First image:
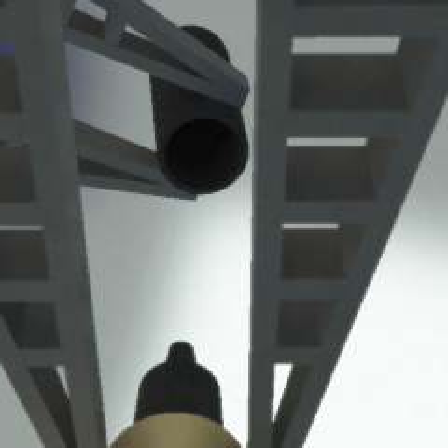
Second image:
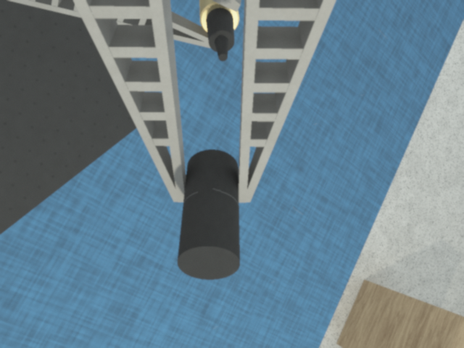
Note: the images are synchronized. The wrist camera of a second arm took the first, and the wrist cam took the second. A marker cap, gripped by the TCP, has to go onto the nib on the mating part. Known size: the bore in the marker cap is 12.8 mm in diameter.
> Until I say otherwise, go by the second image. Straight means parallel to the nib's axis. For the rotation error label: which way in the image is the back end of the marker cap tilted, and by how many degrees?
Left, 3.6°
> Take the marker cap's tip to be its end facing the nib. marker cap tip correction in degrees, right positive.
-3.6
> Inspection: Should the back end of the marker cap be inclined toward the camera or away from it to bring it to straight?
The back end should be inclined 7.1° away from the camera.
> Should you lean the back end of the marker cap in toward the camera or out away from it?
away
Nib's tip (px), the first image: (181, 351)
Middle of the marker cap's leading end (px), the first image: (203, 154)
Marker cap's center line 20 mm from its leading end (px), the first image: (194, 98)
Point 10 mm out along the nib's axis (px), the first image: (183, 312)
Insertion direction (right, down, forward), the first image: [0.01, 0.61, -0.79]
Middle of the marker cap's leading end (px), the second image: (212, 167)
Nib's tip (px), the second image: (223, 57)
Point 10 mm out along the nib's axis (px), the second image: (224, 75)
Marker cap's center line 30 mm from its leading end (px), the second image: (209, 252)
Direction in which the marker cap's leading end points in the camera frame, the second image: [0.00, -0.72, 0.69]
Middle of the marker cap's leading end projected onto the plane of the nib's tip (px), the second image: (207, 58)
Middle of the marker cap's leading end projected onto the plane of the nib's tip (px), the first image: (201, 315)
